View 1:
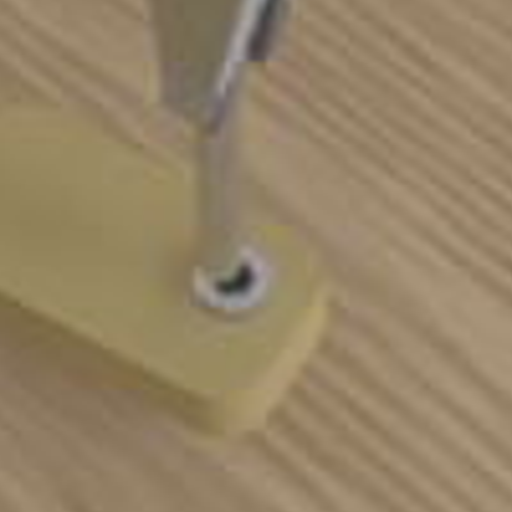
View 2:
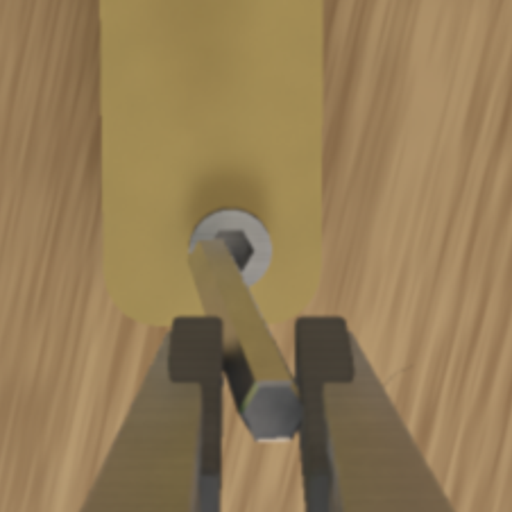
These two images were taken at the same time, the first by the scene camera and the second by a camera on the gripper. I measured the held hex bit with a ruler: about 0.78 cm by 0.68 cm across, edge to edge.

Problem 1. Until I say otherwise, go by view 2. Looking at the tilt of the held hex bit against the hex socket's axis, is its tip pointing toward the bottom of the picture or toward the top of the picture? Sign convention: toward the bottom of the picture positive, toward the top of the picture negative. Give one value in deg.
-1
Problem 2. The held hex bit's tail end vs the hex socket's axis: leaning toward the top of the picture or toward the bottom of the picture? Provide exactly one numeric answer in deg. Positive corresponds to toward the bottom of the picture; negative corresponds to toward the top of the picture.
1
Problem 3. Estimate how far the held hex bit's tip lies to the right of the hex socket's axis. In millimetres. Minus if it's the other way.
-3.7
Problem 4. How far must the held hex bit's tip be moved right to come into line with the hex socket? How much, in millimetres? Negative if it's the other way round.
3.7
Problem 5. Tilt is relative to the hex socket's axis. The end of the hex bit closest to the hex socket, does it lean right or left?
It leans left.
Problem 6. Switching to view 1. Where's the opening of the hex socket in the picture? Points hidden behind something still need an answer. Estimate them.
(233, 278)
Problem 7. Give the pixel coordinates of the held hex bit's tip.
(218, 266)
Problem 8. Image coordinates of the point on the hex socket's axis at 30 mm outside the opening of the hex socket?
(225, 188)
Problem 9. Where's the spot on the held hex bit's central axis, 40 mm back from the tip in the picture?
(219, 131)
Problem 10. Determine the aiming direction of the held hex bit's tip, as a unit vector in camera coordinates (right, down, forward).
[-0.03, 0.53, 0.84]
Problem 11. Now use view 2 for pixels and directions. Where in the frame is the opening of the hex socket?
(230, 250)
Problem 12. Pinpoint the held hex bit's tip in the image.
(210, 259)
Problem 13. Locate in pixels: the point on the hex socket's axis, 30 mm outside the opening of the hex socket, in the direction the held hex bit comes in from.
(238, 289)
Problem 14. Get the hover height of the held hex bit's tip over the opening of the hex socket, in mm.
9.1 mm
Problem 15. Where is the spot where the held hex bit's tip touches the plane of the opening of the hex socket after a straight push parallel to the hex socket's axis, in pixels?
(209, 248)
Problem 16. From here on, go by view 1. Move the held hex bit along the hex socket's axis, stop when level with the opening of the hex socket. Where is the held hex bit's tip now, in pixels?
(221, 292)
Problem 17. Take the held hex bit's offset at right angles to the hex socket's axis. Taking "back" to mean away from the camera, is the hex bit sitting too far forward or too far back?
too far forward
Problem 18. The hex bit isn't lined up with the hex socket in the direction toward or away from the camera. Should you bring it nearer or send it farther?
Farther
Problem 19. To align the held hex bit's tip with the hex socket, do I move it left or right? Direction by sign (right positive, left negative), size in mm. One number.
2.5
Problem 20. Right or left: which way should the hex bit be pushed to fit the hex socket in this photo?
It should be pushed to the right.
